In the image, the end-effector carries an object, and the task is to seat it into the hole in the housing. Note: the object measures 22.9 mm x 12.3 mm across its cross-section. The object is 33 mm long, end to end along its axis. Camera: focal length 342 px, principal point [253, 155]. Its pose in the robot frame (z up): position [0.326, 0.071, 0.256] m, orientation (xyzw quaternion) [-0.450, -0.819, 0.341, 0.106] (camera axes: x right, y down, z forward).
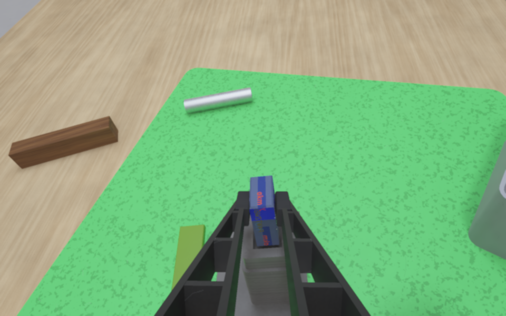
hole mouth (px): [267, 228]
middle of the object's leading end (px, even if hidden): [267, 229]
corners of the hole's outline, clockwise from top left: [253, 212], [279, 210], [282, 247], [252, 249]
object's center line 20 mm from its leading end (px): [263, 206]
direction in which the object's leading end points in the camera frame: [0.13, 0.76, 0.63]
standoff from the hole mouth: 1.3 mm
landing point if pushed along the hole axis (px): [268, 231]
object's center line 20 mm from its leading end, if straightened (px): [263, 206]

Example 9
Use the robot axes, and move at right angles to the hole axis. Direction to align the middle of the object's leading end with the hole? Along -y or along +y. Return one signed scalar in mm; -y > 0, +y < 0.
1.5

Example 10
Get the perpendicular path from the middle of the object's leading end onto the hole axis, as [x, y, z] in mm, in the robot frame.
[-1.0, -1.5, -0.3]

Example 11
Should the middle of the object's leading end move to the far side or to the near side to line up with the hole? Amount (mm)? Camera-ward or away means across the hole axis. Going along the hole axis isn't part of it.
1.8 mm to the far side

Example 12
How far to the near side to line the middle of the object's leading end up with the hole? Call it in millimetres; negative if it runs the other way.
-1.8

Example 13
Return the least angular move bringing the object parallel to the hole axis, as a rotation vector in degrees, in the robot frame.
[0, 0, 0]

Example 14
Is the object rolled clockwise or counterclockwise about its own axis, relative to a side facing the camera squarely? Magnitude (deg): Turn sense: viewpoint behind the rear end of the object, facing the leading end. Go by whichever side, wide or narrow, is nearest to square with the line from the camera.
7° clockwise
